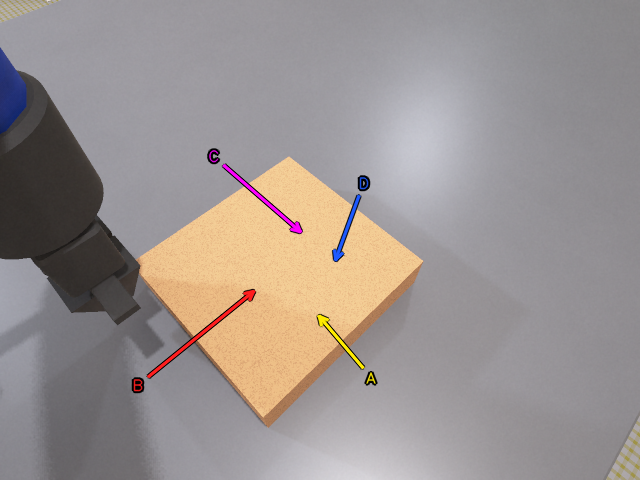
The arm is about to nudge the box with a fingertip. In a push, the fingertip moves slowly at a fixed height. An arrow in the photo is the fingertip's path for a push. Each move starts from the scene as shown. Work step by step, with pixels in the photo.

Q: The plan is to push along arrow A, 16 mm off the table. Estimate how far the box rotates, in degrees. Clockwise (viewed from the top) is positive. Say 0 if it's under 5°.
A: Center of mass: [279, 273]
Path: [362, 367] to [319, 316]
Looking along the push, its line passes 1 mm right of the center of mass.
That leaves almost no lever to turn it.
Answer: 0

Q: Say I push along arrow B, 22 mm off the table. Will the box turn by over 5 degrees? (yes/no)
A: Center of mass: [279, 273]
Path: [148, 376] to [253, 291]
Looking along the push, its line passes 1 mm right of the center of mass.
That leaves almost no lever to turn it.
Answer: no
